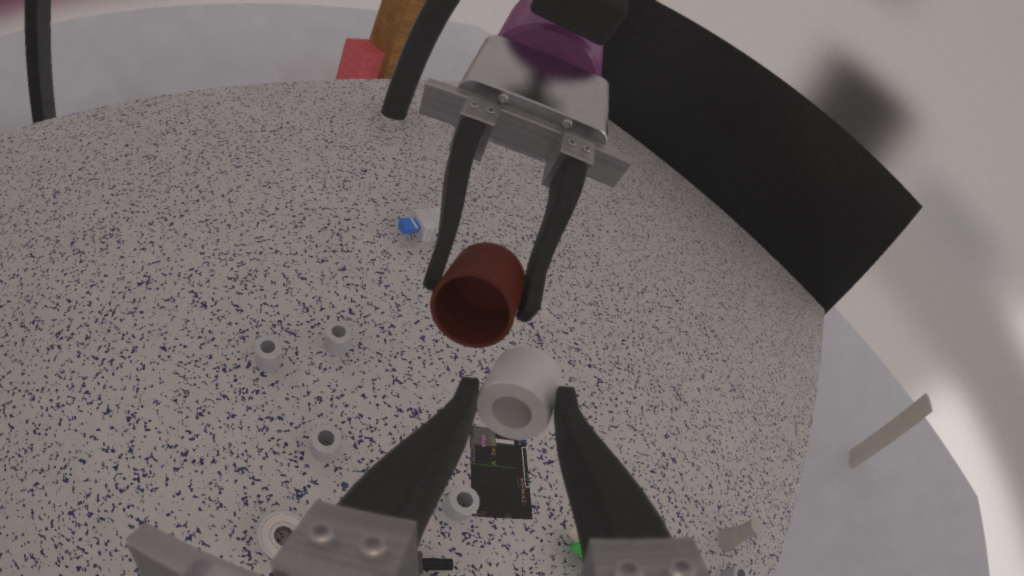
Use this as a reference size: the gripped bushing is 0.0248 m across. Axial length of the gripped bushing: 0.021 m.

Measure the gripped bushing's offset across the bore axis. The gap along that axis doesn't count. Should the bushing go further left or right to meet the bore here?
left
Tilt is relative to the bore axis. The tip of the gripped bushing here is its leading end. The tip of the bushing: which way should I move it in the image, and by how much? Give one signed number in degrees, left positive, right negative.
7°
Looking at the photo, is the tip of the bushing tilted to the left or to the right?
To the right.
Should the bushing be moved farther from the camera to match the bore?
No
